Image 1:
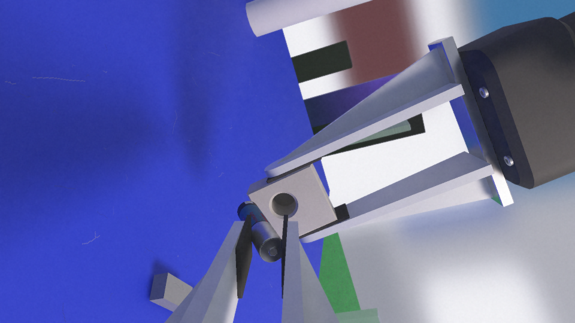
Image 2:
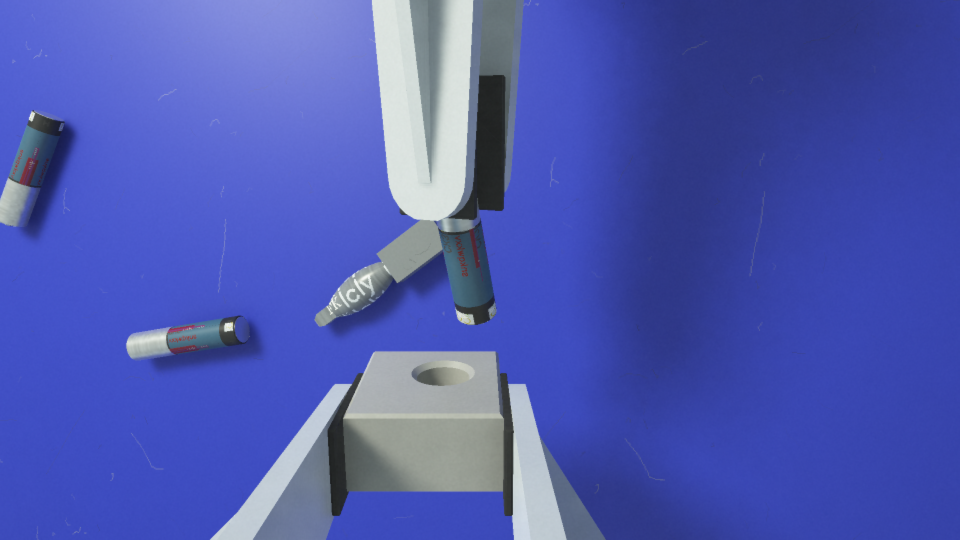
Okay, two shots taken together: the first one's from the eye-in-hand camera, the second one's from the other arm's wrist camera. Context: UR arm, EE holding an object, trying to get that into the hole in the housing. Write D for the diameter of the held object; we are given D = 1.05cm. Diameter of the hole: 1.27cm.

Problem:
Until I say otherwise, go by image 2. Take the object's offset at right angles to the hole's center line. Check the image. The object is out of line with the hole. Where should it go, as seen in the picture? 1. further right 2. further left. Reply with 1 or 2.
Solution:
2

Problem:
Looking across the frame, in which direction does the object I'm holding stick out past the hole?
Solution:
To the right.

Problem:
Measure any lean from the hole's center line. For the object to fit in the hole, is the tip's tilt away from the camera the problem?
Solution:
Yes

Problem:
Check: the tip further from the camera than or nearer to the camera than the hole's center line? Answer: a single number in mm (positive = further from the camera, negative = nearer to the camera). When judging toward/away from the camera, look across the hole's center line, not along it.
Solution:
15

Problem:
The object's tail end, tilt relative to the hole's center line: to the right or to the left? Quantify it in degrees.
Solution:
Left, 10 degrees

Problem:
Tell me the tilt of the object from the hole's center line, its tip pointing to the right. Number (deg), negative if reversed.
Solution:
10

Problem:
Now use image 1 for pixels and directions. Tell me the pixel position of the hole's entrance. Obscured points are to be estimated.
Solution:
(283, 205)

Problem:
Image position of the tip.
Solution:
(247, 210)

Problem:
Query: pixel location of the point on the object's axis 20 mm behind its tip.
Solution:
(257, 226)

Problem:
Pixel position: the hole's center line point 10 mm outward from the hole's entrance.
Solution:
(282, 212)

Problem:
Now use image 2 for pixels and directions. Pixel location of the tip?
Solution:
(477, 314)

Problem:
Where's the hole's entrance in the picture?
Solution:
(443, 372)

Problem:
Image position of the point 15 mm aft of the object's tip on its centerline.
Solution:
(467, 265)

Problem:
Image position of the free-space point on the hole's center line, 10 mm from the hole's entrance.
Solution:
(442, 333)

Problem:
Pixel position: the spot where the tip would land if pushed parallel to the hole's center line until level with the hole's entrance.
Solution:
(477, 349)

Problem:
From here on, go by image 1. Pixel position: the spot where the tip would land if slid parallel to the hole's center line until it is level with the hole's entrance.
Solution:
(250, 204)
